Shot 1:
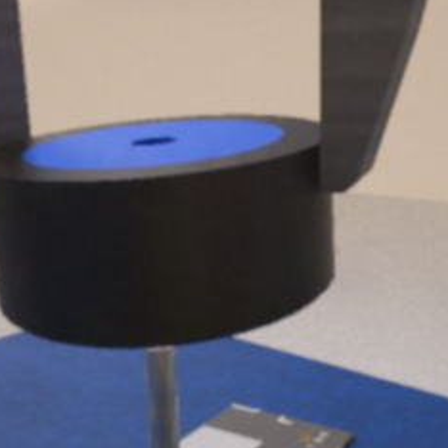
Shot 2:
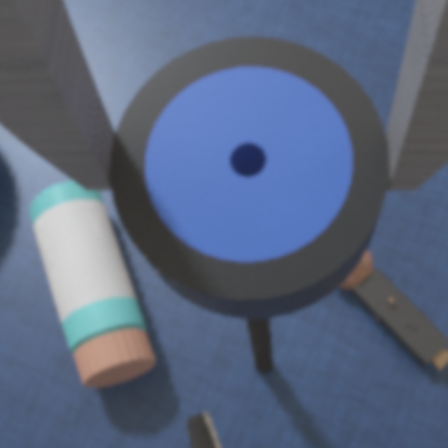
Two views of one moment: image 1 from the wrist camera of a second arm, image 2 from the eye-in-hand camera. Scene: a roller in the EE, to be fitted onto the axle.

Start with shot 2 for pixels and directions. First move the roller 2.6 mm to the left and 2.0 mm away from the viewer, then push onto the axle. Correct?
Not yet. Swing the roller's top 5° away from the viewer, pivoting on its lower end. Then make that move, and guide it straight on.
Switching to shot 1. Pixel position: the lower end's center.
x=168, y=281
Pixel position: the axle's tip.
x=159, y=345
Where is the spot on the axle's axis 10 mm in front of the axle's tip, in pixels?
x=155, y=280
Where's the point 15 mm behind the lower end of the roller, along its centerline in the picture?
x=157, y=176
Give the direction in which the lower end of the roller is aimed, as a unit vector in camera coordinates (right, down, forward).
[0.08, 0.93, 0.35]
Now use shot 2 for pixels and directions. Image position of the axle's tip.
x=242, y=210
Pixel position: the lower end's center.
x=254, y=197
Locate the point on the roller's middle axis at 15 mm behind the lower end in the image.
x=249, y=169
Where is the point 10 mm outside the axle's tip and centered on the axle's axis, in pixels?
x=240, y=190
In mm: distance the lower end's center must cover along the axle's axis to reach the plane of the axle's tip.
10.4 mm
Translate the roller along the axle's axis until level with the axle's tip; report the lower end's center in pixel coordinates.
x=256, y=217
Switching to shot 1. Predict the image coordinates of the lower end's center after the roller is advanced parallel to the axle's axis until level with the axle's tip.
x=172, y=351
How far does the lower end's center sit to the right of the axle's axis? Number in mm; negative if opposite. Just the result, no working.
1.8
